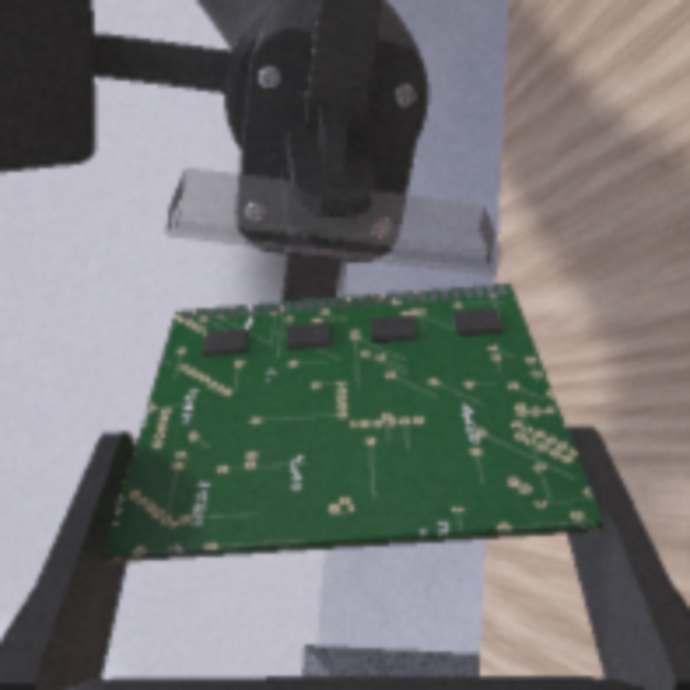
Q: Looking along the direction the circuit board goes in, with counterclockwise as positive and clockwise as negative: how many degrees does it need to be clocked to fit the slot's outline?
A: -13°
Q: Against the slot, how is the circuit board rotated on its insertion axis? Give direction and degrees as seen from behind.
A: Anticlockwise 13°
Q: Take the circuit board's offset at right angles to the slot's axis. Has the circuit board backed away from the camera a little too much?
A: Yes
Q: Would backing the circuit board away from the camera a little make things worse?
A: Yes
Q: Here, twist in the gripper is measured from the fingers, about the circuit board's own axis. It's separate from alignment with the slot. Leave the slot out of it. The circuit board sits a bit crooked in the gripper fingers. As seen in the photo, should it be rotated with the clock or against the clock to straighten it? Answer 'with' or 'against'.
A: with
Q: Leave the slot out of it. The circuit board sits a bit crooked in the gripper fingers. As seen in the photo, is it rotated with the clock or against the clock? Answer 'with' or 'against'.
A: against
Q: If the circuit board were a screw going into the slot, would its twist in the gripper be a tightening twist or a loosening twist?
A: It would be a loosening twist of 4 degrees.
